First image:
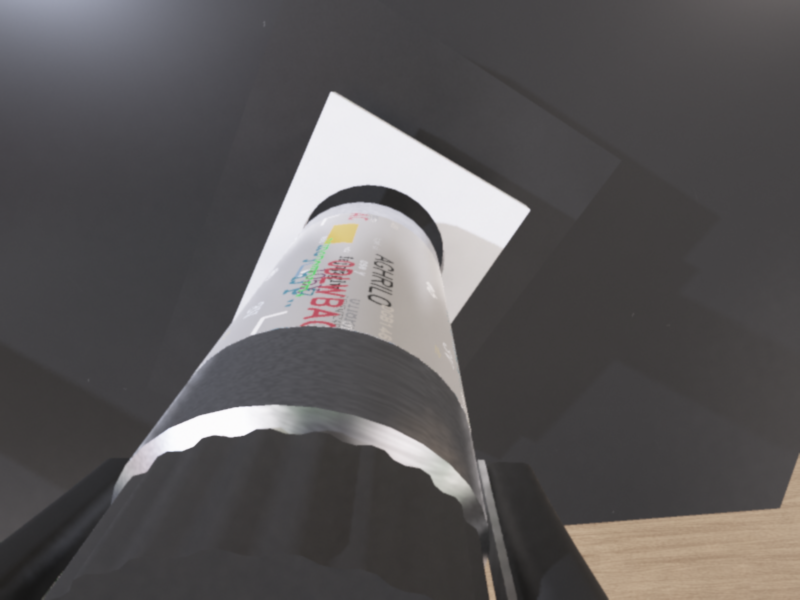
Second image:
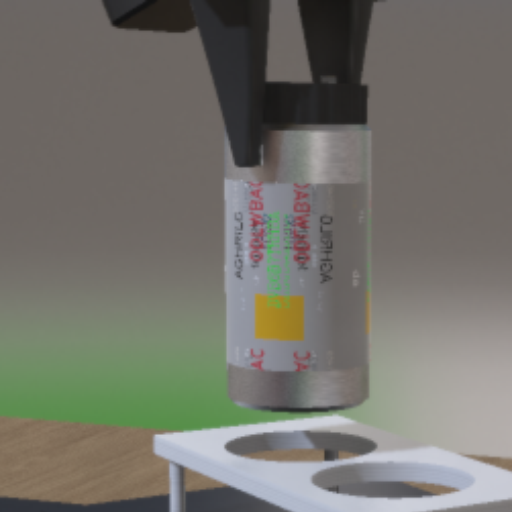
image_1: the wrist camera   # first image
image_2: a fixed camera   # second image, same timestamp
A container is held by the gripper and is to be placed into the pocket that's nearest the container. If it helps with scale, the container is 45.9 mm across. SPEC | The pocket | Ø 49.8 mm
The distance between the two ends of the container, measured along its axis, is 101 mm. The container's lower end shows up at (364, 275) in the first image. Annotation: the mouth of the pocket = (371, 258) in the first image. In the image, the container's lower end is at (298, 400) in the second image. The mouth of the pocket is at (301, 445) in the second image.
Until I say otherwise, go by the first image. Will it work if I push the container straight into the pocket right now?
Yes. It's lined up and straight, so push it straight in.
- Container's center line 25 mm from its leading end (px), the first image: (356, 313)
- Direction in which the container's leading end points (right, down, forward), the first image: [0.01, -0.44, 0.90]
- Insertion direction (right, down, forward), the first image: [0.02, -0.44, 0.90]
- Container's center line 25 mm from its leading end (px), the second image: (298, 324)
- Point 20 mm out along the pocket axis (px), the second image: (300, 385)
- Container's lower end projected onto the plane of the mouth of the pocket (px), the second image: (298, 446)
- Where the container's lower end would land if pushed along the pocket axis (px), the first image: (369, 257)
